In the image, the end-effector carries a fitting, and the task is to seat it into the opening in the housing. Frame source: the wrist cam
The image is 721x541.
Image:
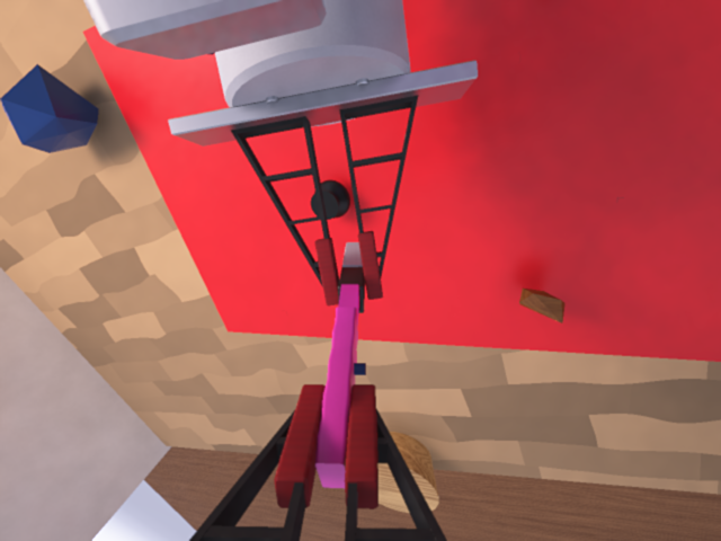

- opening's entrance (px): (351, 300)
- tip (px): (350, 293)
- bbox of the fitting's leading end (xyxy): [341, 284, 359, 301]
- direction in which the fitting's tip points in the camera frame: [0.04, -0.63, 0.77]
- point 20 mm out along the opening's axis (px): (347, 331)
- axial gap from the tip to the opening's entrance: 1.3 mm
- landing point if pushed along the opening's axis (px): (350, 291)
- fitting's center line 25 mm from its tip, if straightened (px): (346, 333)

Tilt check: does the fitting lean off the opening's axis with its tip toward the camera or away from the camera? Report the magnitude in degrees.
toward, 11°

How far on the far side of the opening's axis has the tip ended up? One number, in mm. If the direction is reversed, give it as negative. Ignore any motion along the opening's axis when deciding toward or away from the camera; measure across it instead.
-4.5

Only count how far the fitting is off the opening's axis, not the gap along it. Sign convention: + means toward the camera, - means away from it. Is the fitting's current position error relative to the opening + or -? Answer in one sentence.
The error is +.

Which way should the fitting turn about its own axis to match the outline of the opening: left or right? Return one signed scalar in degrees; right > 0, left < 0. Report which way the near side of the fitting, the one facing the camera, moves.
0
